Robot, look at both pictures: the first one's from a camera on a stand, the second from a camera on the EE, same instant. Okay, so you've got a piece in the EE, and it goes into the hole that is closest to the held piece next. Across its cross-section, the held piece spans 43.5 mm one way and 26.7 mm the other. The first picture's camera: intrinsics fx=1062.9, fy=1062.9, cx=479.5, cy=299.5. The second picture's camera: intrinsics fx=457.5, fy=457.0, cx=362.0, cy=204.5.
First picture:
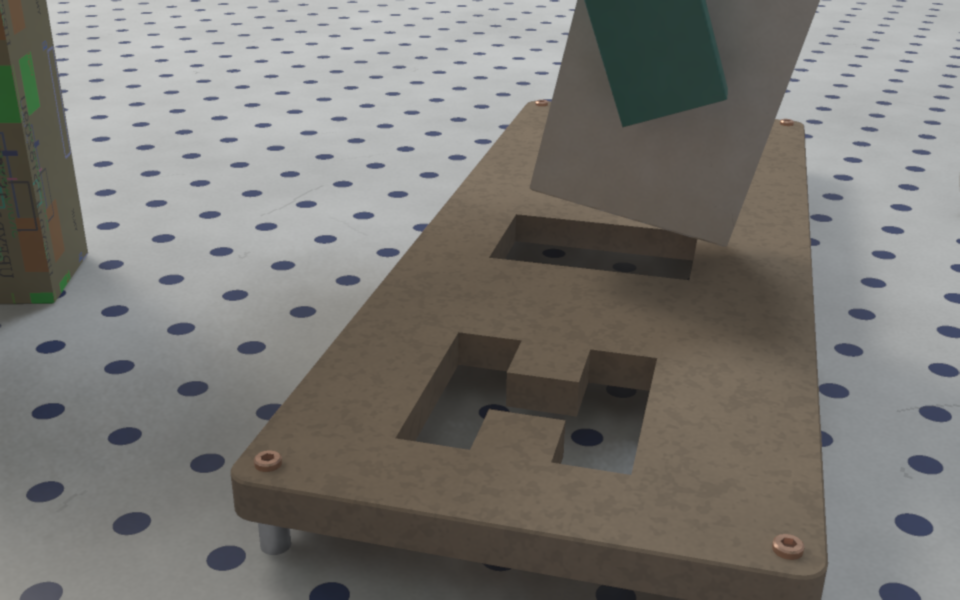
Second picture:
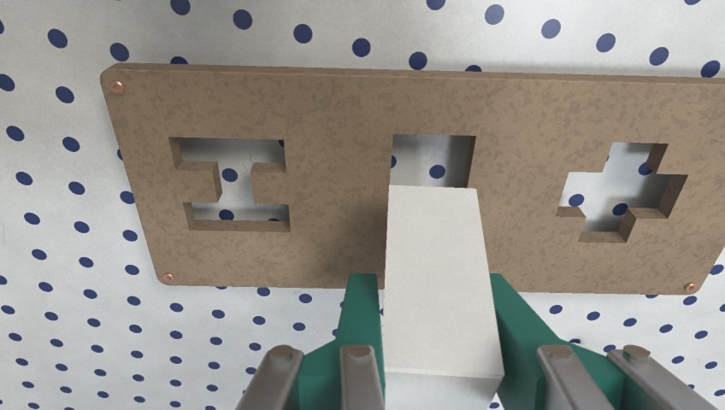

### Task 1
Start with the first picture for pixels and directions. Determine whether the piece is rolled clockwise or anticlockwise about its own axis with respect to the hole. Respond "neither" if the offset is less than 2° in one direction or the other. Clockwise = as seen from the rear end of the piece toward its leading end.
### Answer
neither
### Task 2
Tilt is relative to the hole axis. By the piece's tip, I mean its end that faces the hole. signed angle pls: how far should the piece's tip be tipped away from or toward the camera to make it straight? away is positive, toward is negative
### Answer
-5°
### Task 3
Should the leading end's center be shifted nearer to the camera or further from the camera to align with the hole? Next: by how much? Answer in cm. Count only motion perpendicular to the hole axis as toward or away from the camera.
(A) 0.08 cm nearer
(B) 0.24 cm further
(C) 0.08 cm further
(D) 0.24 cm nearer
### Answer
B
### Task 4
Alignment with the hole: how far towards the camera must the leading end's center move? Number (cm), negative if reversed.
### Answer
-0.24
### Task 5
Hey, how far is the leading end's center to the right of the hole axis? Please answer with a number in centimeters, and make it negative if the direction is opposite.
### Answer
0.75
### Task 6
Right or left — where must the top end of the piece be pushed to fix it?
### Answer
It must be pushed to the left.
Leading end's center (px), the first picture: x=633, y=194
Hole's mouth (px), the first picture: x=596, y=244
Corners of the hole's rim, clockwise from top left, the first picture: x=516, y=214, x=698, y=232, x=689, y=280, x=488, y=257
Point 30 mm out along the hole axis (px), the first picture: x=604, y=118
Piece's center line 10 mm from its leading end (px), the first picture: x=646, y=154
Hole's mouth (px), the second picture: x=427, y=192
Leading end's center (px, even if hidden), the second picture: x=425, y=231
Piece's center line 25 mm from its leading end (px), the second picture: x=428, y=293
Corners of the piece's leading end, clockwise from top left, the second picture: x=391, y=185, x=473, y=188, x=454, y=270, x=387, y=267
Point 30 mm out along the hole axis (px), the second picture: x=439, y=243
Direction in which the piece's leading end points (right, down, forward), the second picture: [0.07, -0.71, 0.70]
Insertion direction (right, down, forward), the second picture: [0.00, -0.54, 0.84]
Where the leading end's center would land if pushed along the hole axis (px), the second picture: x=421, y=209
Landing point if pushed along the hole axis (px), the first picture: x=629, y=251
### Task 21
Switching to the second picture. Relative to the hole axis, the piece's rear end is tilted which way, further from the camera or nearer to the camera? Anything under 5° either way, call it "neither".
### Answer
Further
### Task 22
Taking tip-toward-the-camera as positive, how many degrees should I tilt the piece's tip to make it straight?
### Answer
-11 degrees
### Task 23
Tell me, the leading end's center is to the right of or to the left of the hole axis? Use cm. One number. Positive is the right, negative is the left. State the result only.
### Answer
-0.36
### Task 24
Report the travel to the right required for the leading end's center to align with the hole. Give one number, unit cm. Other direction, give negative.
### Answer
0.36
